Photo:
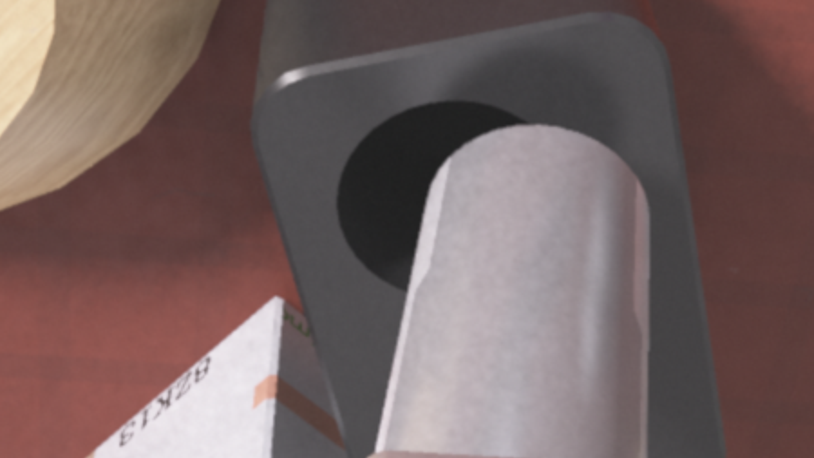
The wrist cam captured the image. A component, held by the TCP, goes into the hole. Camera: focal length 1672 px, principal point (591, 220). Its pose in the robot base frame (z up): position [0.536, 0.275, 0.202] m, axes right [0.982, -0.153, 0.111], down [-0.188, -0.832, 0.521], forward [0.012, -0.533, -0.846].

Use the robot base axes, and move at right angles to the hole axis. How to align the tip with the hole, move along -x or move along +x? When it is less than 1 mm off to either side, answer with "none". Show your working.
Move right ≈ -8.8 mm, along [1.00, -0.08, 0.00]
Move farther from the camera ≈ 2.0 mm, along [-0.08, -1.00, 0.00]
x: -8.8 × 1.0 + 2.0 × -0.08 = -9.0 mm
Final answer: -x
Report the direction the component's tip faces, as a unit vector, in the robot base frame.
[0.15, 0.03, -0.99]
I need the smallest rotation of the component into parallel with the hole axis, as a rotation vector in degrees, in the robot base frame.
[-2, 9, 0]
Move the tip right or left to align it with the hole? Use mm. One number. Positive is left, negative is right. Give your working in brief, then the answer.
Tip at (538, 214), hole at (453, 203)
Gap along the axis ≈ 7.7 mm
Pushed straight in, it lands at (532, 177)
Its miss has a component of 81.6 px right
Scale that way ≈ 9.32 px/mm
Offset = 81.6 / 9.32 = 8.8 mm
Final answer: 8.8
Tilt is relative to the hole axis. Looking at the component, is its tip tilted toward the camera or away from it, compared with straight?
toward
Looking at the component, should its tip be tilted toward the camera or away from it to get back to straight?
away
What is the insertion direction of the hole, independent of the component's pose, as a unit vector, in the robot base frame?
[0.00, 0.00, -1.00]
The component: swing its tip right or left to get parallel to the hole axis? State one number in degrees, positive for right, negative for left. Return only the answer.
-9
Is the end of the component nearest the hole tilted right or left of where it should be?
right
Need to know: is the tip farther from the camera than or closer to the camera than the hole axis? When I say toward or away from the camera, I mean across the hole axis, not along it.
Closer
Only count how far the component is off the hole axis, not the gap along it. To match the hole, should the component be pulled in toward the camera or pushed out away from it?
Pushed out
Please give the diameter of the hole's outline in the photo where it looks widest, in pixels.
232
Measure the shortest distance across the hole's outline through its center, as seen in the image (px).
197
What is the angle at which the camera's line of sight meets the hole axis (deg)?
31
